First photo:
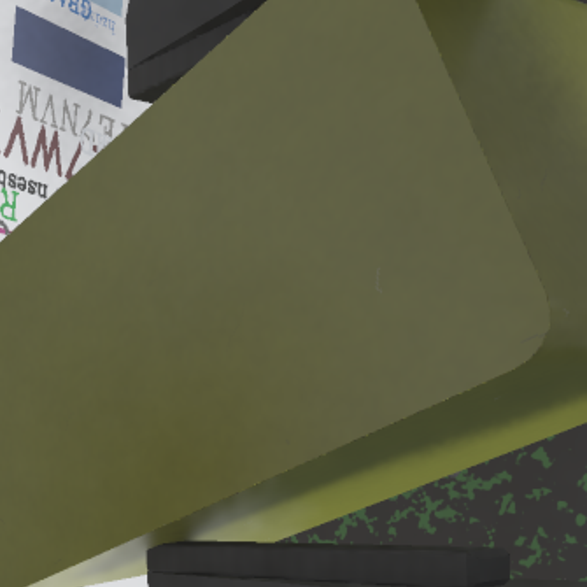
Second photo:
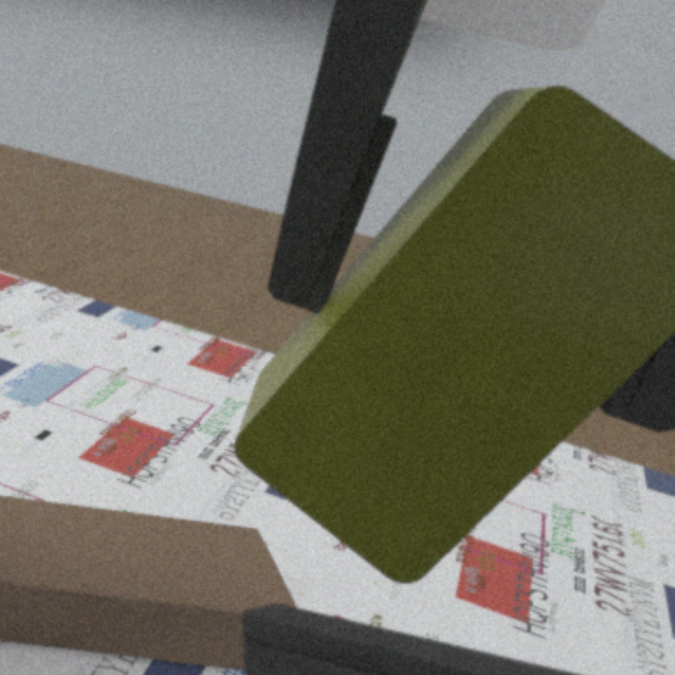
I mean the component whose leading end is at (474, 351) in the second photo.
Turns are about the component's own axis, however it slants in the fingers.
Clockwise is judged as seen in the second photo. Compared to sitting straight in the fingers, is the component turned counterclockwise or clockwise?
Clockwise
